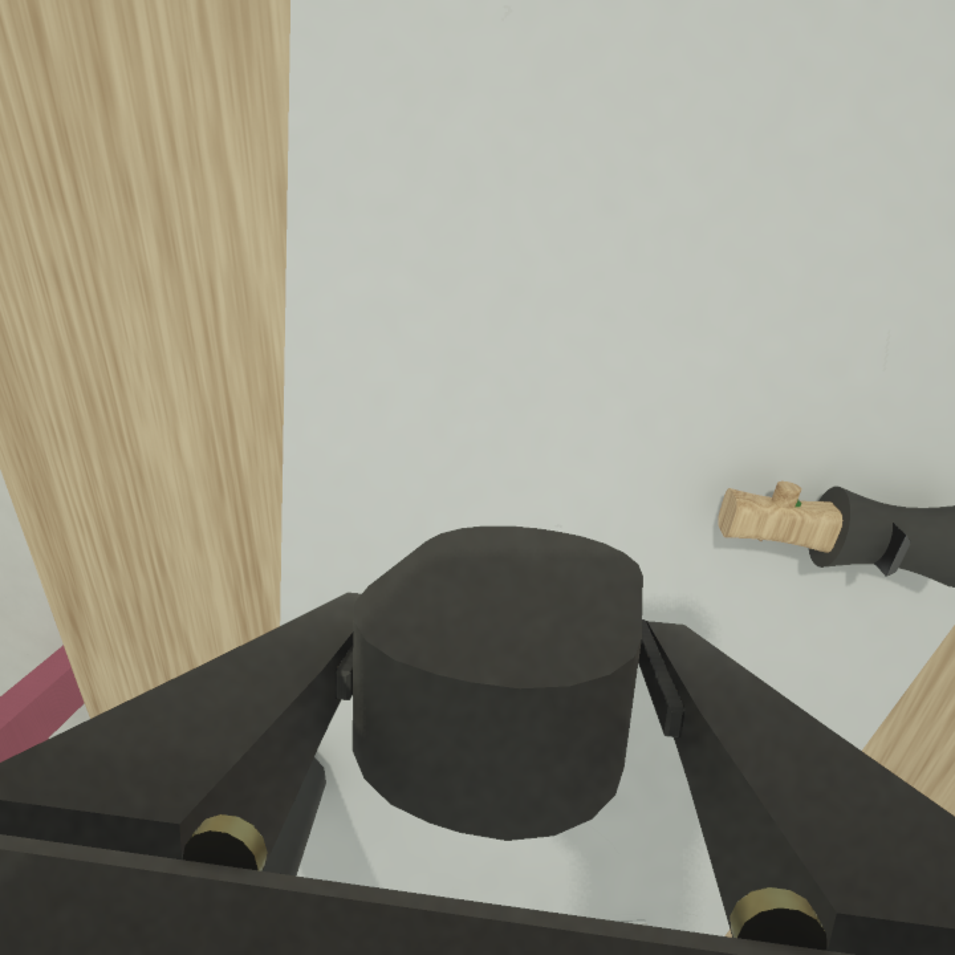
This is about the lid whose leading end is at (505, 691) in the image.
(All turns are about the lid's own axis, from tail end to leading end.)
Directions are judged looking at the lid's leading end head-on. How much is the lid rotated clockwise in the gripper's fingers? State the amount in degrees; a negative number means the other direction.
-12
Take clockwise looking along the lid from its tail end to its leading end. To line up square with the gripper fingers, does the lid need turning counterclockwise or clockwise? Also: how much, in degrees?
counterclockwise, 12°
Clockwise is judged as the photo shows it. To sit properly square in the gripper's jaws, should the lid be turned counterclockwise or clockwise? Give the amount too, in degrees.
counterclockwise, 12°
